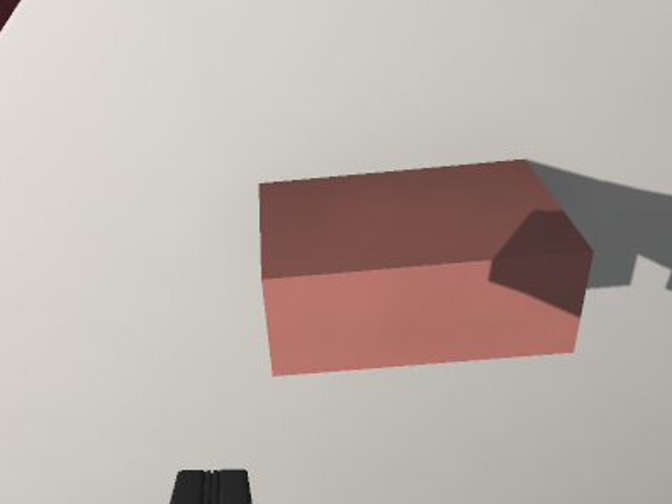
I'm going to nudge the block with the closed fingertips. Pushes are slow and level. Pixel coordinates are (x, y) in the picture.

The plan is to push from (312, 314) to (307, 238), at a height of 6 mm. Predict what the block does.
It slides, and turns clockwise by about 20° (seen from above).
